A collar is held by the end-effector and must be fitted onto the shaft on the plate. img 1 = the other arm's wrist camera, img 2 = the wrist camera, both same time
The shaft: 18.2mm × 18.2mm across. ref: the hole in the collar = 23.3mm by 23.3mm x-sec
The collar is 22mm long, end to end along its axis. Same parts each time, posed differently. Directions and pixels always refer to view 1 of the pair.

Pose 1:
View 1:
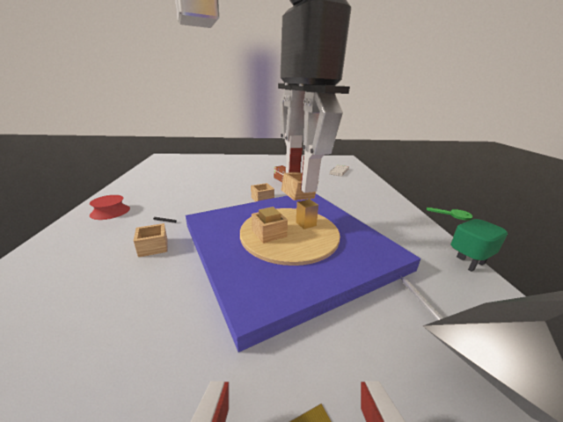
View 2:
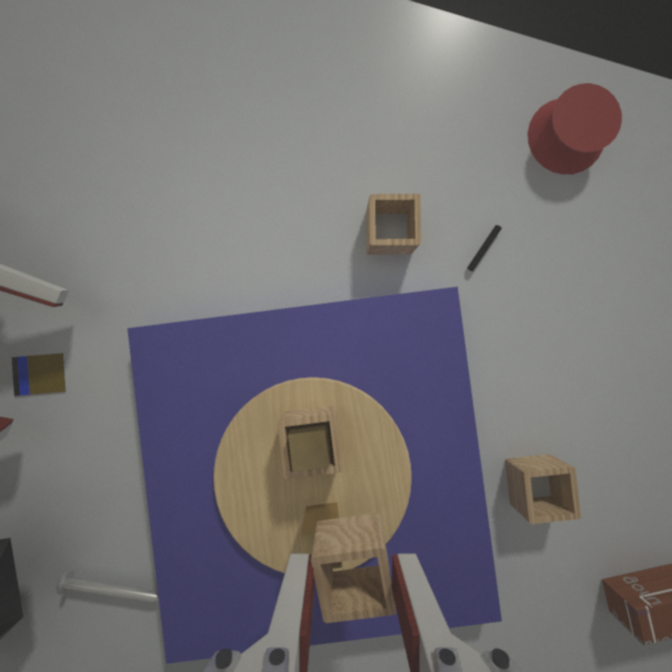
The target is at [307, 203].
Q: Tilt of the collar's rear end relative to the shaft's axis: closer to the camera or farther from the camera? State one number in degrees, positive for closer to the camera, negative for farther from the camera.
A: -2
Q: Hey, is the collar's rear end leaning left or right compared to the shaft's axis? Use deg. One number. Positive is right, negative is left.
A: 8
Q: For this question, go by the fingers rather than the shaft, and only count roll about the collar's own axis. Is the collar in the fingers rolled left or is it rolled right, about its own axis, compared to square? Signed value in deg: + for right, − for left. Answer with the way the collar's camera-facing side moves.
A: 10

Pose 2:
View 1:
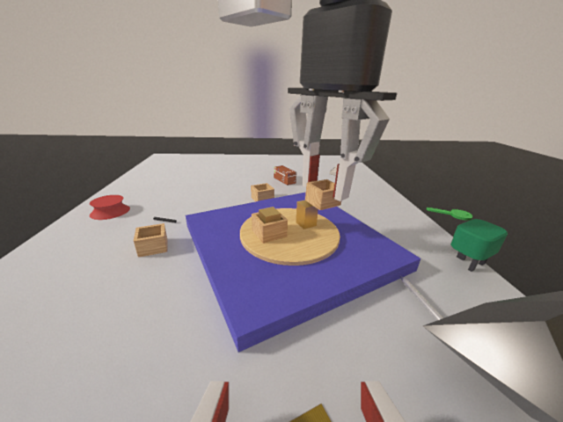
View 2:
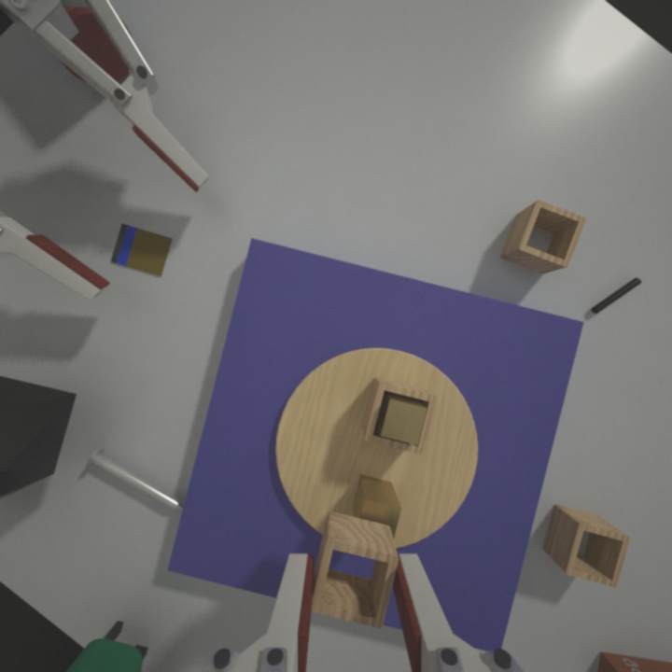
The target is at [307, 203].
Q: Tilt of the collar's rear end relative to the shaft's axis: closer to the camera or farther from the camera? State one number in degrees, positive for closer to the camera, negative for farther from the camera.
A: 0
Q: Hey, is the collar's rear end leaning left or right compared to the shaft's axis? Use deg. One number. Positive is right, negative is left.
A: 1
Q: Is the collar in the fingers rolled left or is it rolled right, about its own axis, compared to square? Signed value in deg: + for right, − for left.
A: -13

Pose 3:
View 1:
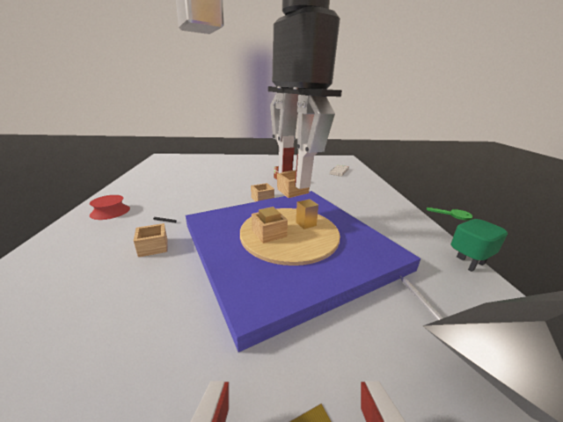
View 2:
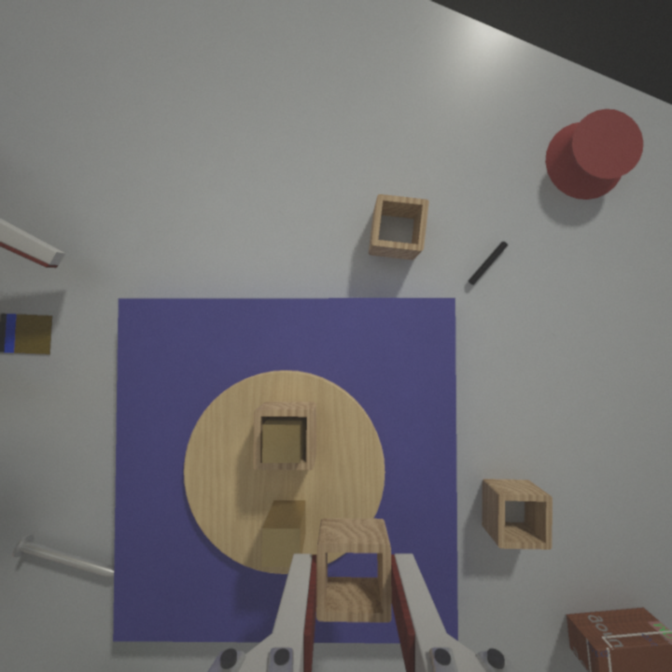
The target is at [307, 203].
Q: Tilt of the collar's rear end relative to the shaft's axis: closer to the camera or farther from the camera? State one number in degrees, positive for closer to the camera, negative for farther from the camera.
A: 2
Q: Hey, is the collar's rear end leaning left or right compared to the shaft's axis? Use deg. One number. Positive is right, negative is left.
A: -2
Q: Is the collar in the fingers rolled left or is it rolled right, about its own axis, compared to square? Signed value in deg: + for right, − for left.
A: 0
